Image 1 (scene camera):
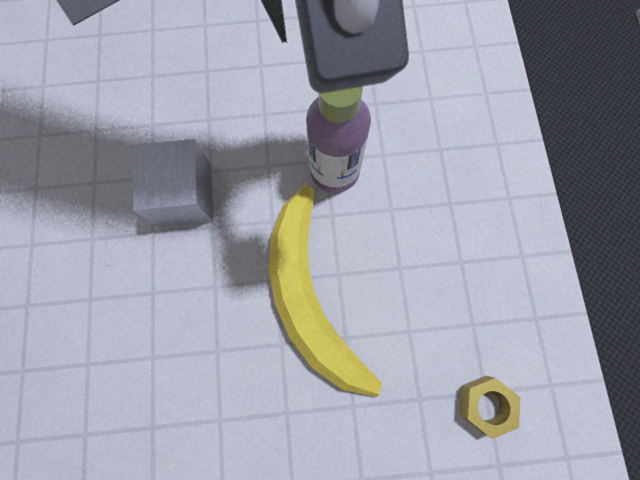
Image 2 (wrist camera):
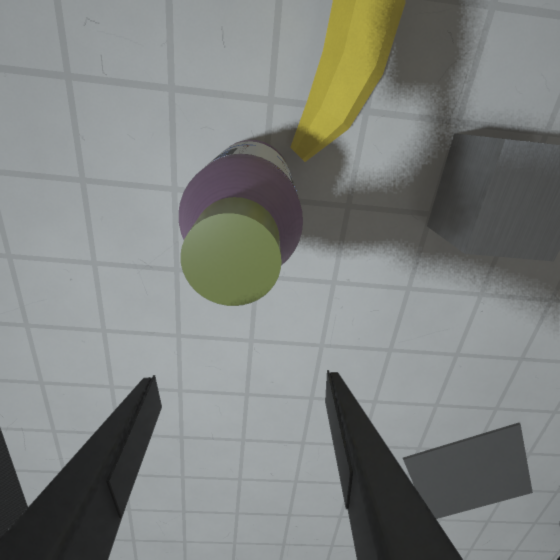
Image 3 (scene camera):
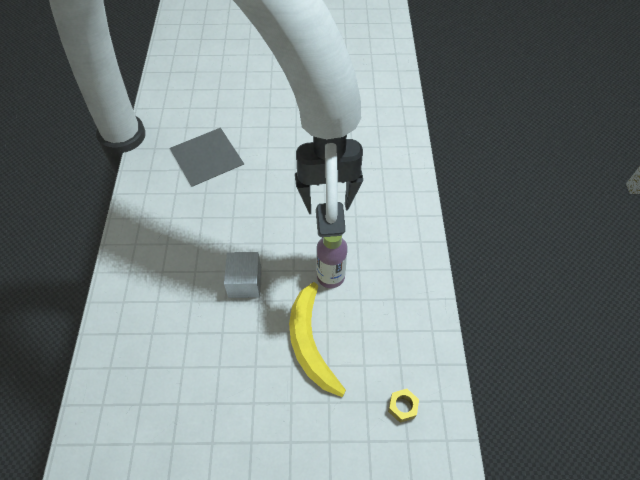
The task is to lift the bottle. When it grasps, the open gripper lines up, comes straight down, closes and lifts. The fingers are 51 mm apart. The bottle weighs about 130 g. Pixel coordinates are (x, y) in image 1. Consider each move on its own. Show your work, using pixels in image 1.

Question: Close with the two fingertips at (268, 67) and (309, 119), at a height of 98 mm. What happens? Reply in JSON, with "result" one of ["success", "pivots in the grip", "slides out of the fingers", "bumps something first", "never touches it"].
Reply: Way in: a finger hits the bottle at (319, 92).
Answer: {"result": "bumps something first"}

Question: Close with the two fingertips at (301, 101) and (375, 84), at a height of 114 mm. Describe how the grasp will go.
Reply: Way in: clear.
The fingers overlap it by 13 mm from their tips.
Width at the pads: 27 mm
Once gripped, the pads press on it head-on.
Weight: about 130 g
Center of mass: (337, 141), 5 mm horizontally from the middle of where it's gripped
The pads can hold that.
Answer: It's held firmly, and lifts cleanly.

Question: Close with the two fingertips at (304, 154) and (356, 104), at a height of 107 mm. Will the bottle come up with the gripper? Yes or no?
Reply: Way in: a finger hits the bottle at (352, 79).
Answer: No

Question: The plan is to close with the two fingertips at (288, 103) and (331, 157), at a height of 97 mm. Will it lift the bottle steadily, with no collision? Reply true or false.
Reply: Way in: clear.
The fingers overlap it by 2 mm from their tips.
They meet a corner or a slope.
That's too steep for friction to hold.
Answer: false

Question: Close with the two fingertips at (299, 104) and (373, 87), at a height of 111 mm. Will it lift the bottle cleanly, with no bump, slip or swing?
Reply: Way in: clear.
The fingers overlap it by 16 mm from their tips.
Width at the pads: 27 mm
Once gripped, the pads press on it head-on.
Weight: about 130 g
Center of mass: (337, 141), 4 mm horizontally from the middle of where it's gripped
The pads can hold that.
Answer: Yes.

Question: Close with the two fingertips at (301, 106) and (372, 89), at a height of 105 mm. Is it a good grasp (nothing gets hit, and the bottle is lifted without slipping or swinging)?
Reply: Way in: clear.
The fingers overlap it by 22 mm from their tips.
Width at the pads: 28 mm
Once gripped, the pads press on it about 15° from head-on.
Weight: about 130 g
Center of mass: (337, 141), 7 mm horizontally from the middle of where it's gripped
The pads can hold that.
Answer: Yes

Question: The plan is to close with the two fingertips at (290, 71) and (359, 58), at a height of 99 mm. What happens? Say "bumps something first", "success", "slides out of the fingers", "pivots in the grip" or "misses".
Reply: Way in: clear.
Between the pads: nothing. They close 14 mm to the side of it.
Answer: misses

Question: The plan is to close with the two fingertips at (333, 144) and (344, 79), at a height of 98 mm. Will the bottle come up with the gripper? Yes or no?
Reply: Way in: clear.
The fingers overlap it by 29 mm from their tips.
Width at the pads: 35 mm
Once gripped, the pads press on it about 30° from head-on.
Weight: about 130 g
Center of mass: (337, 141), 0 mm horizontally from the middle of where it's gripped
The pads can hold that.
Answer: Yes
